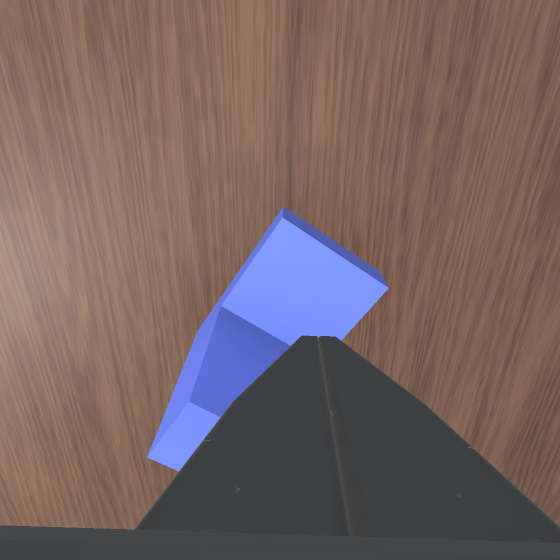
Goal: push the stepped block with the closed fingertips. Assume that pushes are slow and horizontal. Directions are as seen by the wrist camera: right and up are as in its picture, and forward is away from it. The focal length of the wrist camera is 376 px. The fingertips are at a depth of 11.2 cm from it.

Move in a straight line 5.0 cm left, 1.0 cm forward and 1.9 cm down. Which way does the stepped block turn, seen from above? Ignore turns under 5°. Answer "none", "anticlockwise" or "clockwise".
anticlockwise

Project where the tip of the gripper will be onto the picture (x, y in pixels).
(162, 399)

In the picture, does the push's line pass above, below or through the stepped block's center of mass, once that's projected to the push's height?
Above it

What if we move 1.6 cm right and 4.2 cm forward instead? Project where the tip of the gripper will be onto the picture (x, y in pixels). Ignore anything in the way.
(346, 328)

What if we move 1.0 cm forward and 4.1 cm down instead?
(314, 466)

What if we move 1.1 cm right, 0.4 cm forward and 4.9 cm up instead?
(352, 187)

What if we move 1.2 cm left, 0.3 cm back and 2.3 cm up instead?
(277, 269)

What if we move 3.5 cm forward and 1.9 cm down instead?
(308, 378)

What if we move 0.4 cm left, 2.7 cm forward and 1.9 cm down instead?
(300, 384)
